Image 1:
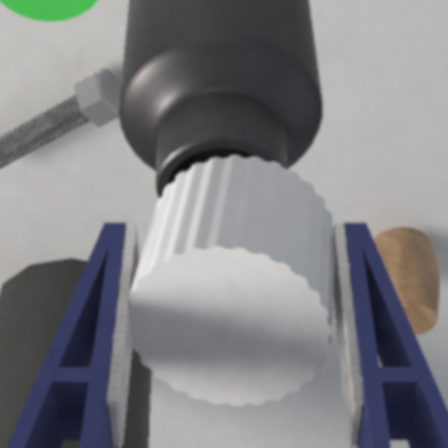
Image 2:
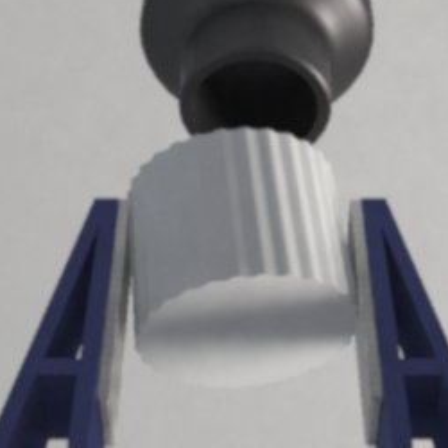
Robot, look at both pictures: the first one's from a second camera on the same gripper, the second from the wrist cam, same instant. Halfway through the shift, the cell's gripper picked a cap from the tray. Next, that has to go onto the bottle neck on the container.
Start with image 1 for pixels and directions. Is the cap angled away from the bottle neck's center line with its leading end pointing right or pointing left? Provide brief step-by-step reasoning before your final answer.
Leading end at (243, 233)
10 mm back along its center line: (235, 282)
If it were straight, that would be at (245, 294)
The difference has a component of 10.2 px left
At about 8.09 px/mm, that's 10.2 / 8.09 = 1.3 mm
Its tail end leans asin(1.3 / 10) = 7° that way, so its leading end points right
Answer: right
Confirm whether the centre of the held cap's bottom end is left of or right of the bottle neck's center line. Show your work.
Leading end at (243, 233), bottle neck at (222, 187)
Gap along the axis ≈ 11.2 mm
Pushed straight on, it lands at (241, 172)
Its miss has a component of 19.5 px right
Scale that way ≈ 7.09 px/mm
Offset = 19.5 / 7.09 = 2.8 mm
Answer: right
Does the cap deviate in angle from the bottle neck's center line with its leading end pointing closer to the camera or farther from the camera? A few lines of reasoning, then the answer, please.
If it were straight, the cap would be seen about 48° from end-on
It's seen about 38° from end-on
Its tail end leans 48 - 38 = 10° closer to the camera, so its leading end points farther from the camera
Answer: farther
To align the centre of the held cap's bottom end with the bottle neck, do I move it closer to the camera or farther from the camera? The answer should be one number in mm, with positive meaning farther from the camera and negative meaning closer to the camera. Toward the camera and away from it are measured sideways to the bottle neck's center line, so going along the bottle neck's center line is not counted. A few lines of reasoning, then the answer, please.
Image 1: leading end at (243, 233), bottle neck at (222, 187)
Image 2: leading end at (230, 191), bottle neck at (255, 109)
Let g be the gap along the axis, d the offset away from image 1's camera, and s the offset to the right in image 1
s ≈ 2.7 mm
In image 1 it looks 5.9 mm out along the axis: 0.72 g + 0.7 d - 0.01 s = 5.9
In image 2 it looks 9.6 mm out along the axis: 0.65 g - 0.76 d + 0.02 s = 9.6
Solving: g = 11.2 mm, d = -3.0 mm
Answer: 3.0
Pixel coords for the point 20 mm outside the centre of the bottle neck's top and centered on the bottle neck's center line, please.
(224, 302)
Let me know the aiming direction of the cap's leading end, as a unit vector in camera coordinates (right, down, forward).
[0.11, -0.46, 0.88]
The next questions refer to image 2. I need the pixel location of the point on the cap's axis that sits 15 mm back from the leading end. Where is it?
(245, 306)
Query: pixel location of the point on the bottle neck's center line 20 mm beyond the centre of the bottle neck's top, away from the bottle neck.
(253, 228)
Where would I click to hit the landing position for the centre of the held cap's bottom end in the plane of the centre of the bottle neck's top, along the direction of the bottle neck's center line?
(233, 128)
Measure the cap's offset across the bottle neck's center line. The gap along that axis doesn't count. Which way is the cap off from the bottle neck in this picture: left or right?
left
